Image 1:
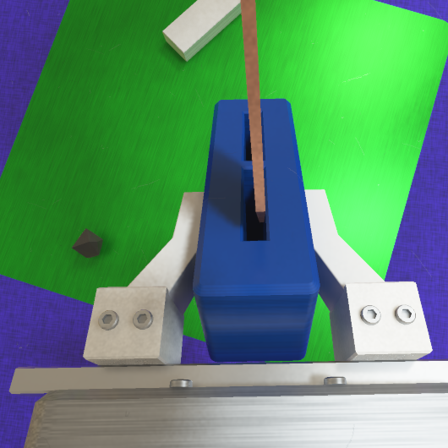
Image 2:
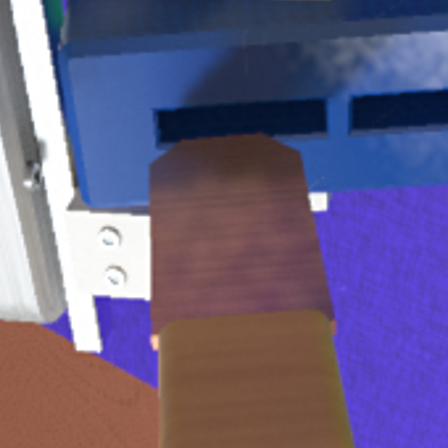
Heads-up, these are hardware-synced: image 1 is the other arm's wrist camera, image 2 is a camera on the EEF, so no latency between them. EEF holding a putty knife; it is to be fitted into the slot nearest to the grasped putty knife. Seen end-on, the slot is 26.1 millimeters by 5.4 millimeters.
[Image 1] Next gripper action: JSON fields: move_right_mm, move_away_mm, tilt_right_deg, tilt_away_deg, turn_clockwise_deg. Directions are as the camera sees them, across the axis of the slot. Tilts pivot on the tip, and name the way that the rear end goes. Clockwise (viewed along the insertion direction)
{"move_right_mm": -1.7, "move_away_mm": 3.4, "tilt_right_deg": 2, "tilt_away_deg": -2, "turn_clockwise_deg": 0}
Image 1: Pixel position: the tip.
(261, 204)
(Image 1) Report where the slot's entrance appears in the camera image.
(254, 199)
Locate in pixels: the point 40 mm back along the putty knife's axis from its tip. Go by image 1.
(250, 19)
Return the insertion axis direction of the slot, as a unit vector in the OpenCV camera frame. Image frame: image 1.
[0.02, 0.68, 0.73]
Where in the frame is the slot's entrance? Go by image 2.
(243, 123)
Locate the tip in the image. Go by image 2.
(221, 139)
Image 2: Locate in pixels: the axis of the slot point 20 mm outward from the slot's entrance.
(247, 192)
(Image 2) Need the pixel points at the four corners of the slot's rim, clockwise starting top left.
(156, 112), (328, 99), (328, 134), (160, 146)
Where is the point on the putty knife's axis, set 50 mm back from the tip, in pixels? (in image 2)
(242, 322)
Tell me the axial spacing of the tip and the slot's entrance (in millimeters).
1 mm
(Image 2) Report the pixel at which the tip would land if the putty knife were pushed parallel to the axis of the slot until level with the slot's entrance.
(221, 135)
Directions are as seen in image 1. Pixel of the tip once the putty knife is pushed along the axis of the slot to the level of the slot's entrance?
(261, 208)
